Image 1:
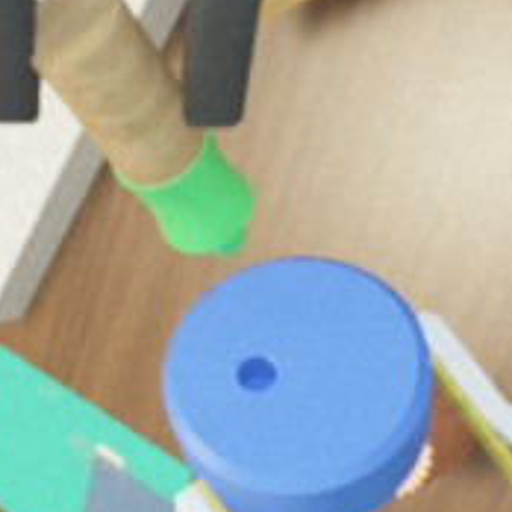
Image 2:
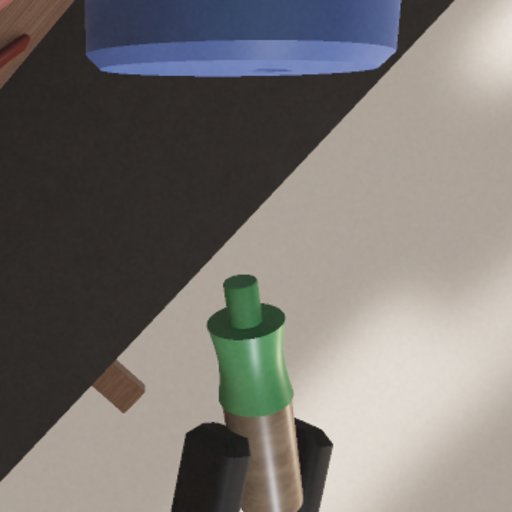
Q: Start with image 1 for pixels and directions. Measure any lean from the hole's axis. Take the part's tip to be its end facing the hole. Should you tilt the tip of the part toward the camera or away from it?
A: away

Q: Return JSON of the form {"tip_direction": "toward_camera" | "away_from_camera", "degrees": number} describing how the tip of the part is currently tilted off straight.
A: {"tip_direction": "toward_camera", "degrees": 2.9}

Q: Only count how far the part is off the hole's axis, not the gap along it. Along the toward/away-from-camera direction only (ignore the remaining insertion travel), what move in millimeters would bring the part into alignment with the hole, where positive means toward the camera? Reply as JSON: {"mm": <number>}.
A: {"mm": 3.3}

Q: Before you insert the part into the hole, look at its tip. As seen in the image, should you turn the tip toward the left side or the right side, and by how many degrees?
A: The left side, 13.8 degrees

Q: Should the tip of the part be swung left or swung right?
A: It should be swung left.

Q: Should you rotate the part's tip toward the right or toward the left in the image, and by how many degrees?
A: Toward the left, 13.8°
